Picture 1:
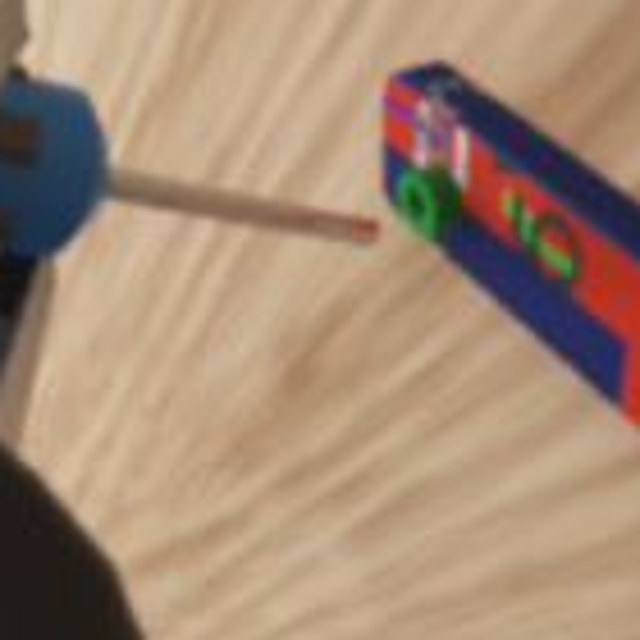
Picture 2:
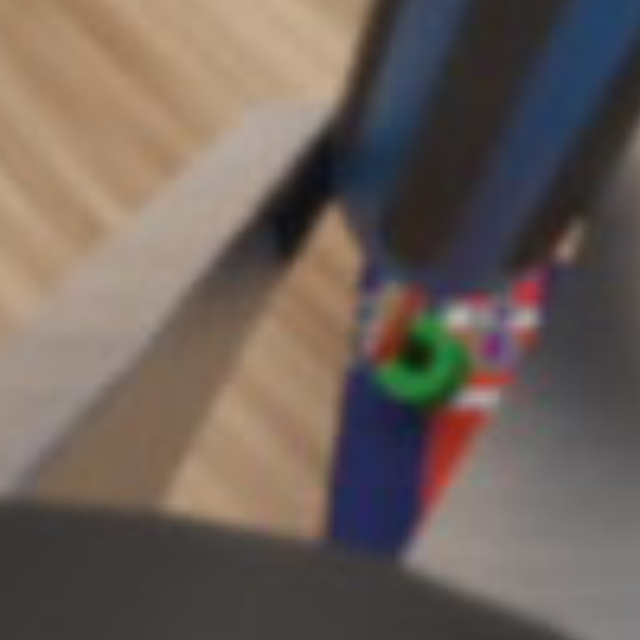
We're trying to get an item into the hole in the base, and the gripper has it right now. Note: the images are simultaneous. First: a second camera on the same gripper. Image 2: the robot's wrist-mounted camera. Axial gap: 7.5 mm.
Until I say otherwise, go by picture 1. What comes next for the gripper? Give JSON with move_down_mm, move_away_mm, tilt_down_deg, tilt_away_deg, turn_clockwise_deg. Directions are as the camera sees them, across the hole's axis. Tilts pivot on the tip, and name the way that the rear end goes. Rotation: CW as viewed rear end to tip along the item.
{"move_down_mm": -1.8, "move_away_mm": 1.2, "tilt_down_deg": 21, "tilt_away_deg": 18, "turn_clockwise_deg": 0}
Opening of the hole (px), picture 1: [416, 205]
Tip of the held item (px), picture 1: [372, 234]
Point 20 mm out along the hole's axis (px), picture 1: [272, 250]
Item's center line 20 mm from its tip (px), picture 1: [238, 208]
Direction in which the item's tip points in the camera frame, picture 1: [0.70, 0.21, 0.68]
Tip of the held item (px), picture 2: [379, 349]
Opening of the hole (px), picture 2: [414, 355]
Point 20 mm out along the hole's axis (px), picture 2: [341, 279]
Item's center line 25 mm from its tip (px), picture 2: [417, 264]
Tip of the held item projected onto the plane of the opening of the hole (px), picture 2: [405, 375]
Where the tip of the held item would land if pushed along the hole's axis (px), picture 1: [424, 217]
